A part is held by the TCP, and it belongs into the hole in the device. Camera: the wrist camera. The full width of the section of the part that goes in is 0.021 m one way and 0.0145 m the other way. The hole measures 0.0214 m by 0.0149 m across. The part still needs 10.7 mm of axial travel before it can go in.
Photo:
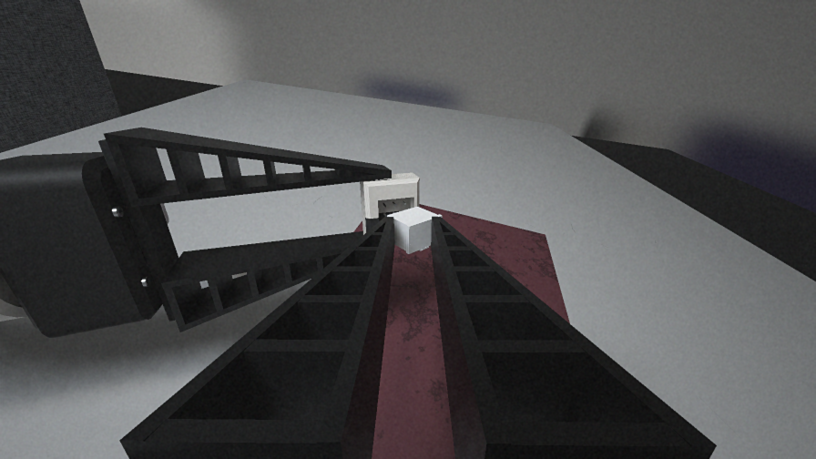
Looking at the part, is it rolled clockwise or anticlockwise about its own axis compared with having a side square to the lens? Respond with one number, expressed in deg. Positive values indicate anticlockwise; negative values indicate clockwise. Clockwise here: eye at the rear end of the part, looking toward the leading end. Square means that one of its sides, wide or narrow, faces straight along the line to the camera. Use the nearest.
34
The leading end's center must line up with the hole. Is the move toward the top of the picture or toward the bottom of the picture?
Up
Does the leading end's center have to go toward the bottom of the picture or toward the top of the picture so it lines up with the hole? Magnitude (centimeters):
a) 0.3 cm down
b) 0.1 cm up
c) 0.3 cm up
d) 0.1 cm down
c
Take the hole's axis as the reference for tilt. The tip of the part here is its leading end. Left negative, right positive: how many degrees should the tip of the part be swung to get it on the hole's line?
23°
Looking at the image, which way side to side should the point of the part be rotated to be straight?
Right
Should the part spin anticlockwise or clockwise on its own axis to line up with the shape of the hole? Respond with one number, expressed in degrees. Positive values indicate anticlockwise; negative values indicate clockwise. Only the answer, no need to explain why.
0
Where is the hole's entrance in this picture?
[396, 211]
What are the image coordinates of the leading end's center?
[402, 222]
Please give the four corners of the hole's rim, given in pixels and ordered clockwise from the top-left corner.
[377, 200], [414, 196], [414, 221], [378, 225]
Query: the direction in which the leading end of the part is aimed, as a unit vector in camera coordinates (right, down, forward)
[-0.65, -0.33, 0.69]
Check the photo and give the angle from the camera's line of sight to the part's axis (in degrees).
45
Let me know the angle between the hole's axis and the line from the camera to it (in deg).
24
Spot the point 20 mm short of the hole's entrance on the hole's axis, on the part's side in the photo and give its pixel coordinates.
[406, 223]
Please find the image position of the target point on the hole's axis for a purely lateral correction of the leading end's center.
[401, 217]
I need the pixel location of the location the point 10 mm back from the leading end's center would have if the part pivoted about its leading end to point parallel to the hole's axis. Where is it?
[407, 229]
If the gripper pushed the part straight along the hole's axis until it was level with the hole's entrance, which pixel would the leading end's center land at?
[397, 216]
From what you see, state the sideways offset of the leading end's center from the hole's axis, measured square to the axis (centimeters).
0.3
